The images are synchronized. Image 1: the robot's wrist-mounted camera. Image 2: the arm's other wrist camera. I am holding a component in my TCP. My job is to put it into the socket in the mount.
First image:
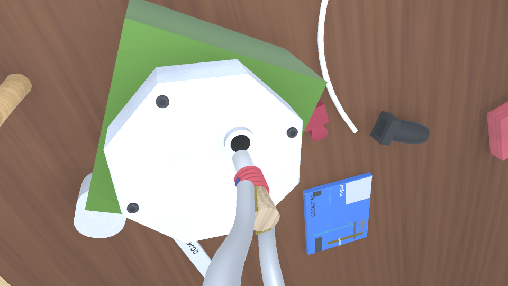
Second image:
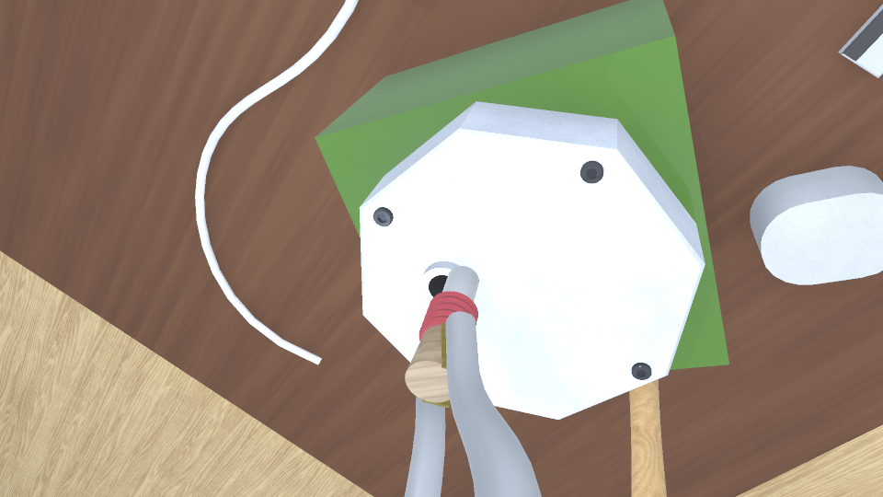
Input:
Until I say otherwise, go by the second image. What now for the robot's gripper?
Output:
Tilt the component's back end 2° left, pivoting on its tip. Move the component 4.1 mm left and 6.7 mm to the far side. Then slide it straight in.
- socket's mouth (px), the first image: [240, 143]
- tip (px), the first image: [240, 157]
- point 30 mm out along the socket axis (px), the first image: [256, 178]
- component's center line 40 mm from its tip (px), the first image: [261, 211]
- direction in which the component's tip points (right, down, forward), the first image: [-0.25, -0.53, 0.81]
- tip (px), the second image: [463, 278]
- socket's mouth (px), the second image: [444, 289]
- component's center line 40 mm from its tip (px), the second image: [435, 368]
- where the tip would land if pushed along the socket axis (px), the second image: [463, 278]
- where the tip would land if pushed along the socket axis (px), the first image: [240, 156]
